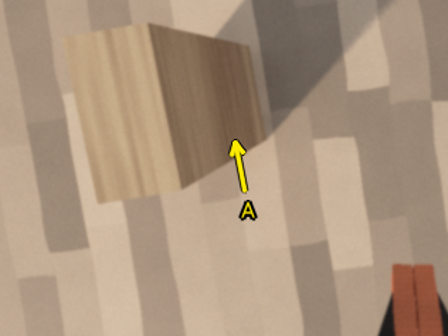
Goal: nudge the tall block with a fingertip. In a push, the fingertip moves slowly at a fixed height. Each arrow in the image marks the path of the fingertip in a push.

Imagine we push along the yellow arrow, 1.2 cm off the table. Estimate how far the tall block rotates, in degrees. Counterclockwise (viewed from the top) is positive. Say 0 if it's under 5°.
0
